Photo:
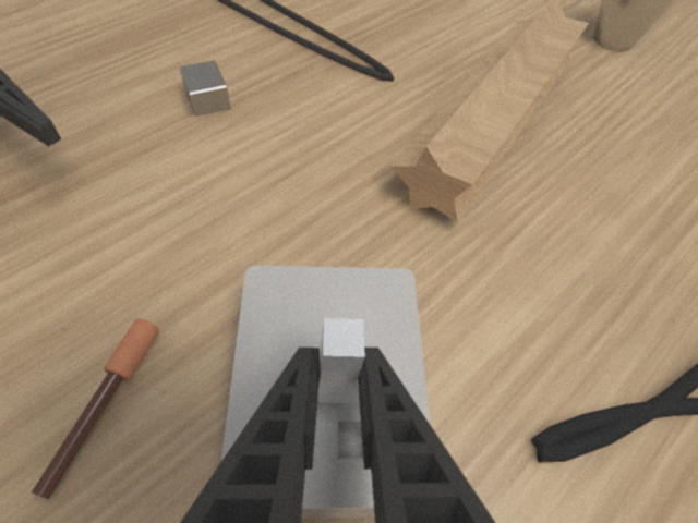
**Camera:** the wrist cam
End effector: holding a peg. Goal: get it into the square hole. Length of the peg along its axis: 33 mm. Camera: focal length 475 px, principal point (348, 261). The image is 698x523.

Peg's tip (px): (333, 386)
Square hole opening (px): (356, 439)
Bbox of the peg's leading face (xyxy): [317, 370, 350, 403]
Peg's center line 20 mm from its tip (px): (339, 359)
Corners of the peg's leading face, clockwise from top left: (318, 370), (349, 371), (350, 403), (317, 402)
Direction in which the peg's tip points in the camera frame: [-0.09, 0.55, 0.83]
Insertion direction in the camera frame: [-0.06, 0.55, 0.83]
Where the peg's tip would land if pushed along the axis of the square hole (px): (333, 387)
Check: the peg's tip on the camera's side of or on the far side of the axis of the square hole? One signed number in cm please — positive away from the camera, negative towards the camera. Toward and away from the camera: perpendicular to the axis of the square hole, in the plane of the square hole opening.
1.26
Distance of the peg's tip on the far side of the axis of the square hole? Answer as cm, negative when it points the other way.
1.26
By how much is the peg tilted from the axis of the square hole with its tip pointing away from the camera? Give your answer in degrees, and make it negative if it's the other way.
0
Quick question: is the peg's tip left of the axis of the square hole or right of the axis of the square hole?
Left
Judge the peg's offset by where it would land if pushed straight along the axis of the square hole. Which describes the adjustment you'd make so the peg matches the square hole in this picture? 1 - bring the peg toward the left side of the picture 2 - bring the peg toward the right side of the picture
2
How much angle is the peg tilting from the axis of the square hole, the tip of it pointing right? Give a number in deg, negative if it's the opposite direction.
-2
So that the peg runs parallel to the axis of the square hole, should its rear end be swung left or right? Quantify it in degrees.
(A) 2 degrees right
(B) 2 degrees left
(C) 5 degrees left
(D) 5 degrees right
B
